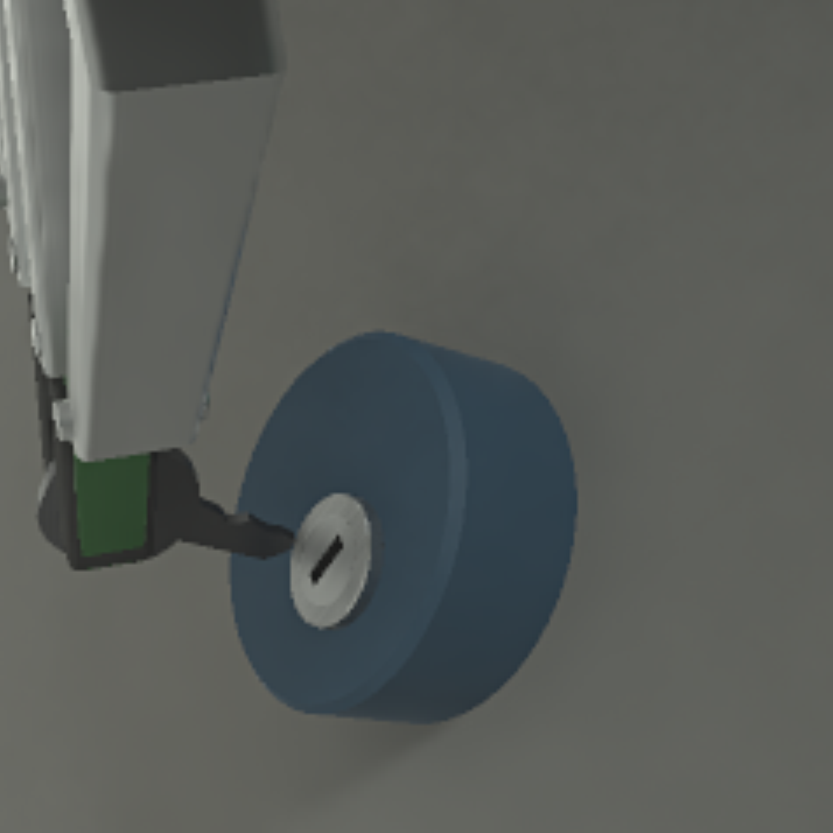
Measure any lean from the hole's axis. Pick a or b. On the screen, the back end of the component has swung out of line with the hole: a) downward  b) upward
b
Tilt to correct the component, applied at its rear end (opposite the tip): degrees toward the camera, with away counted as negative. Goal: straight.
4°
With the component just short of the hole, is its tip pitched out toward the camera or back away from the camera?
Out toward the camera
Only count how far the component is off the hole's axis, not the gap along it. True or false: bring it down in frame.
True
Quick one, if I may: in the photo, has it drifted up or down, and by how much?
Up, 2.1 mm
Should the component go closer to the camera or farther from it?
Closer
